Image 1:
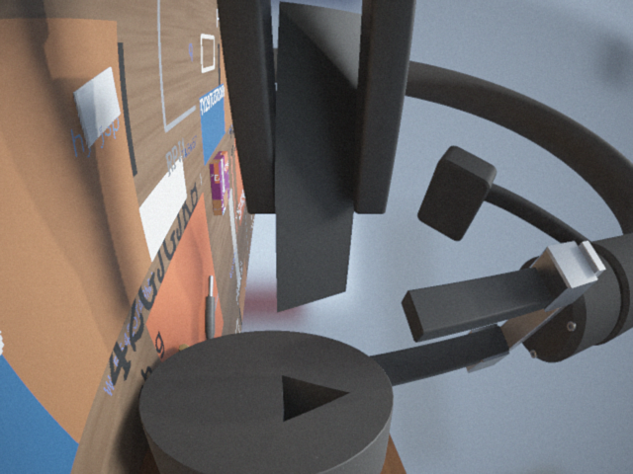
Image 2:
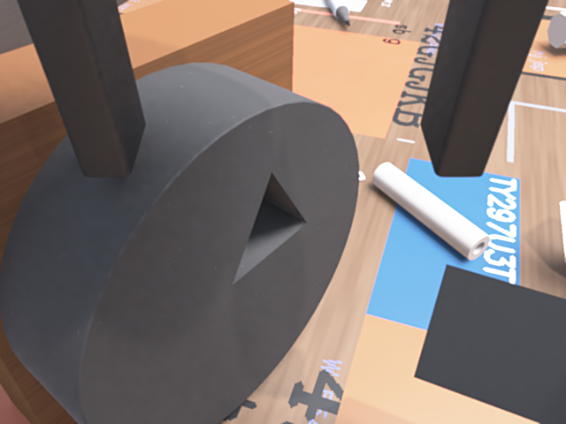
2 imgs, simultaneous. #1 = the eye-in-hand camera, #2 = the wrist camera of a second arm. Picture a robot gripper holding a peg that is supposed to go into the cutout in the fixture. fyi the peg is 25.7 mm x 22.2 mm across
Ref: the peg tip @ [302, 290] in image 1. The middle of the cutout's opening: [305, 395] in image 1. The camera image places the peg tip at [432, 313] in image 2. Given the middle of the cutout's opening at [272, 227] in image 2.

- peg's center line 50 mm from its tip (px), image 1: [307, 141]
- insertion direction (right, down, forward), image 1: [0.00, 0.98, 0.19]
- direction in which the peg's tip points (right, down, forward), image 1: [-0.04, 0.90, 0.44]
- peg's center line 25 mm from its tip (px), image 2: [550, 352]
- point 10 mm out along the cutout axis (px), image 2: [301, 244]
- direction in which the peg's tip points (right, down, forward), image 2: [-0.91, -0.26, 0.32]
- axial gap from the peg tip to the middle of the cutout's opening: 46.0 mm
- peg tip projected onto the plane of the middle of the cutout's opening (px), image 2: [276, 225]
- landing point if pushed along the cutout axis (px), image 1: [304, 398]
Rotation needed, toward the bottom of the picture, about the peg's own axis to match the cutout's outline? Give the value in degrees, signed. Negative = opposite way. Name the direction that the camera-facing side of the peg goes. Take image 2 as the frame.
6
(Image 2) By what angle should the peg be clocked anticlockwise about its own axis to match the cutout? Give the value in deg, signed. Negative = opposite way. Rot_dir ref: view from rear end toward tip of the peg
6
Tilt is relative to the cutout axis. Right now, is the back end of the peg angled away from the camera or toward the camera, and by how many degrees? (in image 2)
Away from the camera, 9 degrees
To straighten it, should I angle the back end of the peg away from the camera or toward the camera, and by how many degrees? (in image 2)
Toward the camera, 9 degrees
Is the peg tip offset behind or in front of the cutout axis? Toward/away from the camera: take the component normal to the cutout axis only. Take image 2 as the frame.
behind
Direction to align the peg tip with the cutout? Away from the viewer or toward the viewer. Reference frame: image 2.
toward
